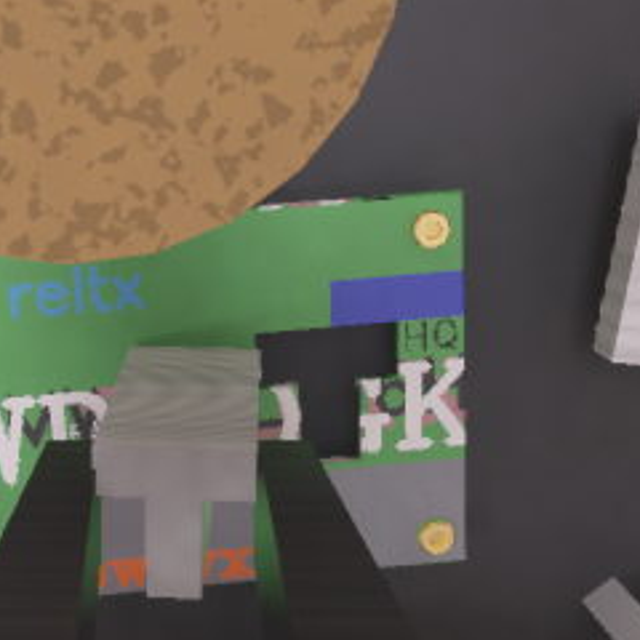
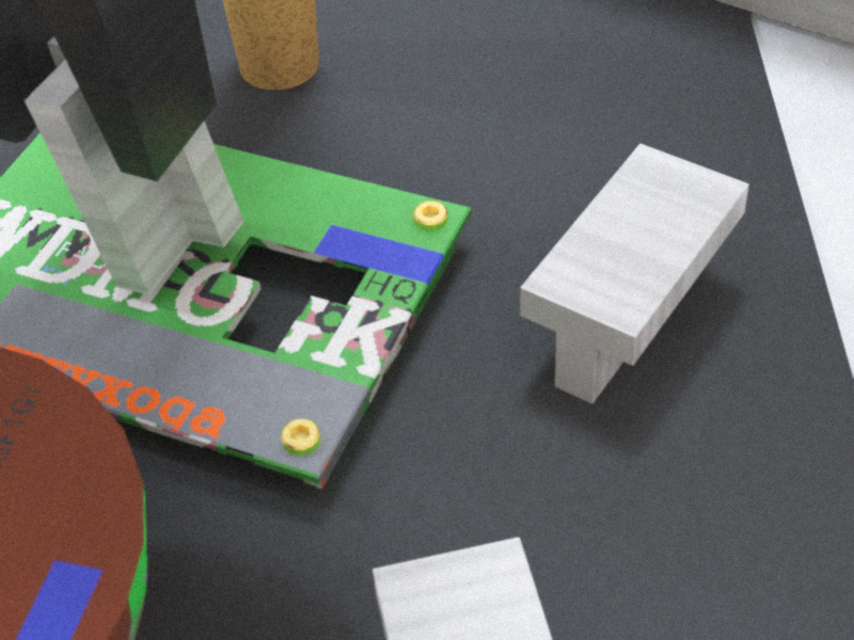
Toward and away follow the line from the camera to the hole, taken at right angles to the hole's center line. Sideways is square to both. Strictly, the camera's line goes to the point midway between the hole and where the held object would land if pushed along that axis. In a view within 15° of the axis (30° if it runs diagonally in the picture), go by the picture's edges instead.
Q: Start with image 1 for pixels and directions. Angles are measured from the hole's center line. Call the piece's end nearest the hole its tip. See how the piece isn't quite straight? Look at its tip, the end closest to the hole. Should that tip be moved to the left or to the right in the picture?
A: Left
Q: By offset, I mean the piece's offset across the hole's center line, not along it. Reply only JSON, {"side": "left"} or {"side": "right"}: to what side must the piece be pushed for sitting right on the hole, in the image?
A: {"side": "right"}
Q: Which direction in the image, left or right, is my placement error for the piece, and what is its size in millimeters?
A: Left, 21 mm
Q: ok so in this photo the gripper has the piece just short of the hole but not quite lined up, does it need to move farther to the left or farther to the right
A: farther to the right
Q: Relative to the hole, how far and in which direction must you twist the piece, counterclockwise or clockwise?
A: Twist it 4° counterclockwise.
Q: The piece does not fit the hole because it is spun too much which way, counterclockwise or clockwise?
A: clockwise
